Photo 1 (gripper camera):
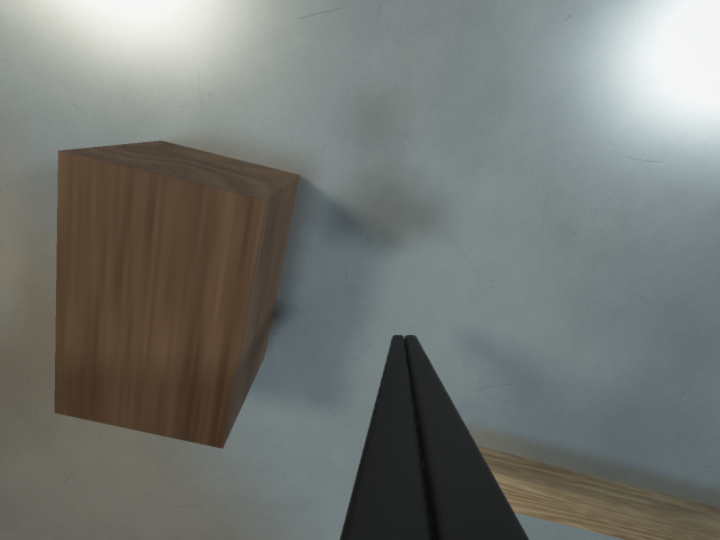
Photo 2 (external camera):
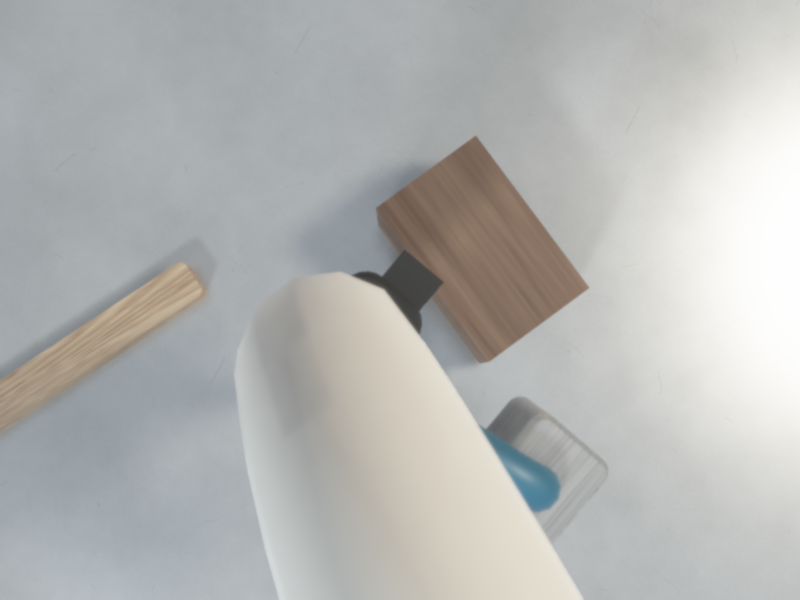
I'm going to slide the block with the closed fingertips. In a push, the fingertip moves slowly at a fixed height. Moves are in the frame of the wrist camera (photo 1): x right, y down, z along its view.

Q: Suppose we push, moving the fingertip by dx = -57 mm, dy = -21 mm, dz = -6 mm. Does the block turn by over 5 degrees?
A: Yes

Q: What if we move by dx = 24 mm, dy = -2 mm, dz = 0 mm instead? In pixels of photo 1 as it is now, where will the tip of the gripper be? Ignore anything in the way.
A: (484, 335)

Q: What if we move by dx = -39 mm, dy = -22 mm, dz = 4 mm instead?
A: (274, 268)

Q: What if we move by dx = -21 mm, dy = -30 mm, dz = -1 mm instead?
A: (332, 241)

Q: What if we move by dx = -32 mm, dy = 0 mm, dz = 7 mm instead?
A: (299, 338)

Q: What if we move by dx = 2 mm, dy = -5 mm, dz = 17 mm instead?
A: (404, 318)
